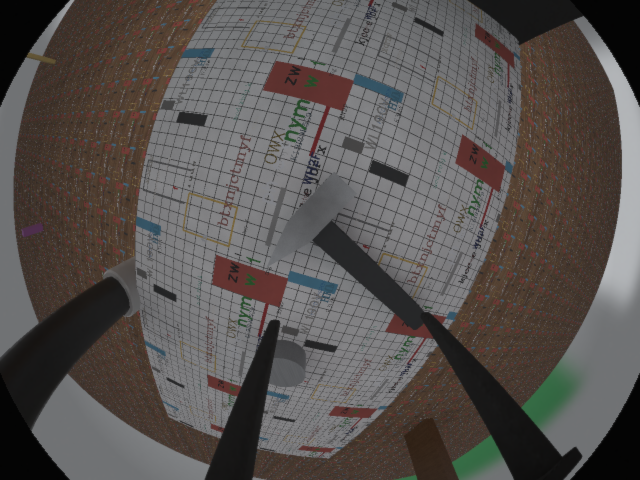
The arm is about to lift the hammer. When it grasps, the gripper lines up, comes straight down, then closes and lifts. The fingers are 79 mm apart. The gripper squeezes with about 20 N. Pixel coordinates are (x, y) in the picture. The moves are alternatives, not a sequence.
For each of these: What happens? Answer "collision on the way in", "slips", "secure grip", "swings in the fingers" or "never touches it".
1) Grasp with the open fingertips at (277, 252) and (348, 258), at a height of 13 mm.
collision on the way in
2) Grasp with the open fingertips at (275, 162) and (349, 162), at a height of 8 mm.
never touches it
